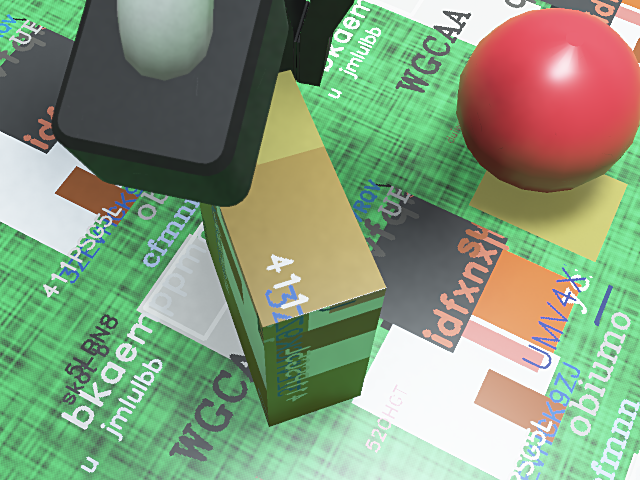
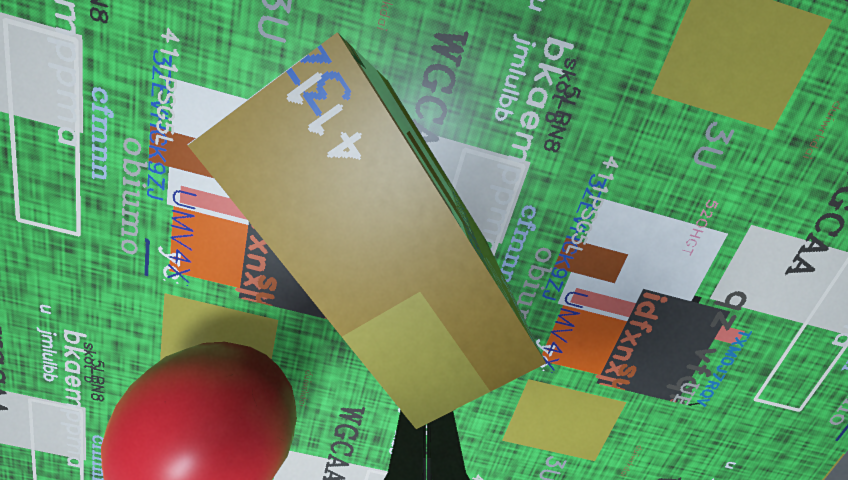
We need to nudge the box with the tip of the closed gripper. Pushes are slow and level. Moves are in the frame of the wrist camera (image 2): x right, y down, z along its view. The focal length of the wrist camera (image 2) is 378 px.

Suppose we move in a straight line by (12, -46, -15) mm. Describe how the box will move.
It slides, and turns counterclockwise by about 20° (seen from above).

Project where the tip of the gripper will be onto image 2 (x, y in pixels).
(470, 288)

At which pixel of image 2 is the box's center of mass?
(398, 211)
